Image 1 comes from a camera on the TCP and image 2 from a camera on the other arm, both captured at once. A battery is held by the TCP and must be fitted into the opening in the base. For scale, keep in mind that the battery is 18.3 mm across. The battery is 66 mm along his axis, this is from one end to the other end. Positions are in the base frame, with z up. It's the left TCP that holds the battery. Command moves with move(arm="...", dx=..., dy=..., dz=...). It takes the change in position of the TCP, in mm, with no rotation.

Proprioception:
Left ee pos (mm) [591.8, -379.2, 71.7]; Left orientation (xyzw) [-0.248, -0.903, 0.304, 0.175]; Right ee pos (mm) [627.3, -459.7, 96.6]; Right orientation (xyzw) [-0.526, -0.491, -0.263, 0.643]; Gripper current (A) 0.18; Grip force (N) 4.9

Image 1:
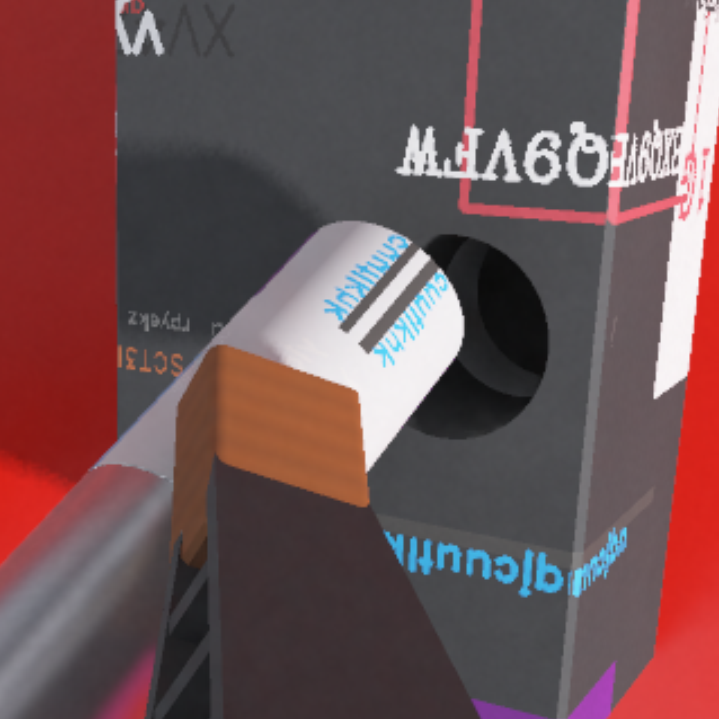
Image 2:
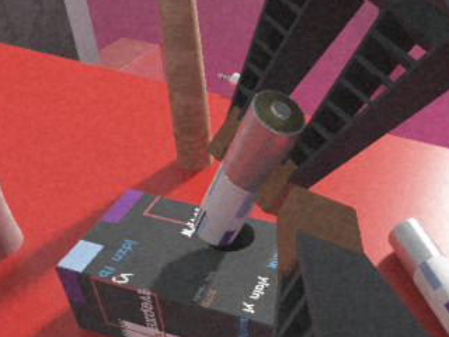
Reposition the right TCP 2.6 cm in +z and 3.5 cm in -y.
move(arm="right", dx=0.0, dy=-35.0, dz=26.0)
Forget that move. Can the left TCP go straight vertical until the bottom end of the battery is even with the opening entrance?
move(arm="left", dx=0.0, dy=0.0, dz=-6.9)
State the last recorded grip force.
4.9 N
